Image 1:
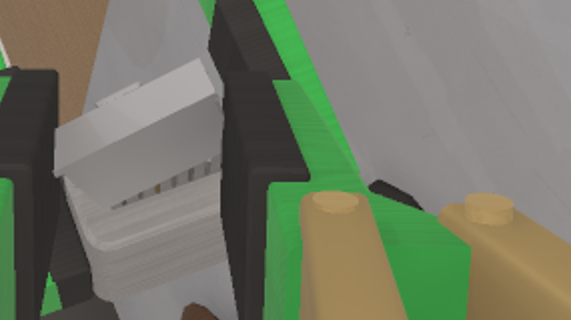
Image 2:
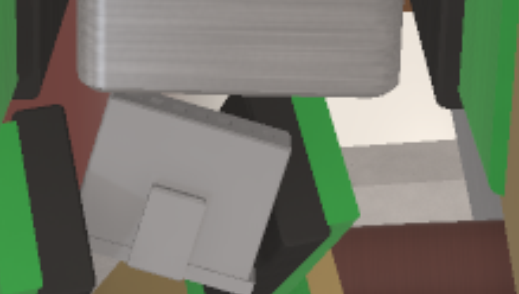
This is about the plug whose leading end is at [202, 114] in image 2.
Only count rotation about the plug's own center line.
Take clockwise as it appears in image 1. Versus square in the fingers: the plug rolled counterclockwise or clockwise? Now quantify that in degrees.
Counterclockwise, 22 degrees

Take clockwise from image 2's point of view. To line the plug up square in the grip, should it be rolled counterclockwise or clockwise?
Counterclockwise
